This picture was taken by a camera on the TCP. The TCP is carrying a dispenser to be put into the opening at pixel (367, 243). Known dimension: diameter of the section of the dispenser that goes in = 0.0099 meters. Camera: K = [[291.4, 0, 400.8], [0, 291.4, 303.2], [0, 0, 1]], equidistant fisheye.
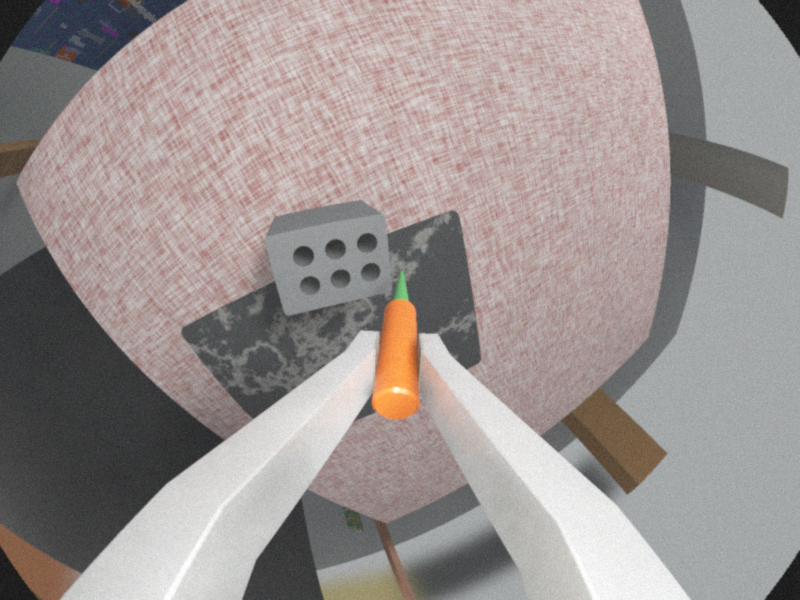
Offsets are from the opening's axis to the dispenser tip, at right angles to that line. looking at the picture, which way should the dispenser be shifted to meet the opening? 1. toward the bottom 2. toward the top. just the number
2
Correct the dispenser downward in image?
No
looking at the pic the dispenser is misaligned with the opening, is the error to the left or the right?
to the right
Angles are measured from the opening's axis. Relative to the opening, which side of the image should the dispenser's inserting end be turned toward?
Left
